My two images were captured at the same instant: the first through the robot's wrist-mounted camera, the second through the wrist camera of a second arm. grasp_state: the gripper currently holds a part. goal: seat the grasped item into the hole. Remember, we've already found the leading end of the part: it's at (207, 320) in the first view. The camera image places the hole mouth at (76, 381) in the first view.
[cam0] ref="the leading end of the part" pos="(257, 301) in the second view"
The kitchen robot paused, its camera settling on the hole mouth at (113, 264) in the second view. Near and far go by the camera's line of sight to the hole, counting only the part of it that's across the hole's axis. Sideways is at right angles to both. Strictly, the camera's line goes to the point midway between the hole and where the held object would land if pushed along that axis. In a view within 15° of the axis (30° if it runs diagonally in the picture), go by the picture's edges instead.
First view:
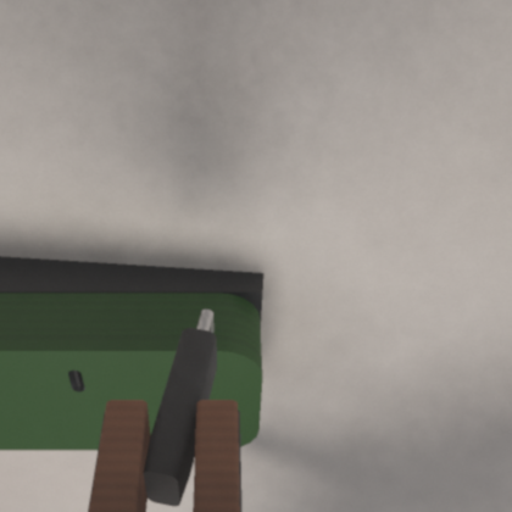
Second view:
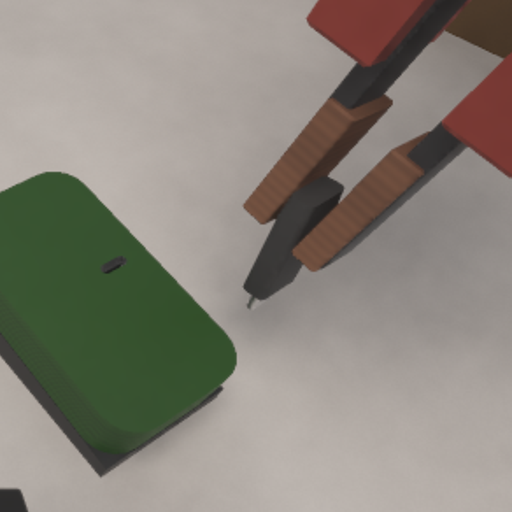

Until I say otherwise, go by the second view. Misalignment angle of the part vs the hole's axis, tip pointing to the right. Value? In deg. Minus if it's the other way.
+11

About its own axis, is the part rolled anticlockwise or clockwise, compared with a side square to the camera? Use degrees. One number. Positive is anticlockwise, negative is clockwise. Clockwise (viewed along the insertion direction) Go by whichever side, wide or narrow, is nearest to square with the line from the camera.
-21

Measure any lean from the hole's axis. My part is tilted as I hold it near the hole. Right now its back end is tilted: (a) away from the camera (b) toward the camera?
a

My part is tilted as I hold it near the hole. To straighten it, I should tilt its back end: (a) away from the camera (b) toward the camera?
b

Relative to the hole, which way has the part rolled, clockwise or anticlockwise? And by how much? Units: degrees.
0°
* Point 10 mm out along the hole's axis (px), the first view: (69, 419)
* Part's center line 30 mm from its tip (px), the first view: (171, 454)
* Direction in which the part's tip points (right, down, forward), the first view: [0.20, -0.69, 0.70]
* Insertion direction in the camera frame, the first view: [0.00, -0.69, 0.72]
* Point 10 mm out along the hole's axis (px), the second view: (125, 242)
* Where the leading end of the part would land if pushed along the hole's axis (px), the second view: (254, 305)
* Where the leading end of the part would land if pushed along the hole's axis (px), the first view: (208, 313)

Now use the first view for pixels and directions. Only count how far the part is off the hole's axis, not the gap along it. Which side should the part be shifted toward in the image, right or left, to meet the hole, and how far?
Left, 27.2 mm

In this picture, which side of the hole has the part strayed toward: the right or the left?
It has strayed toward the right.
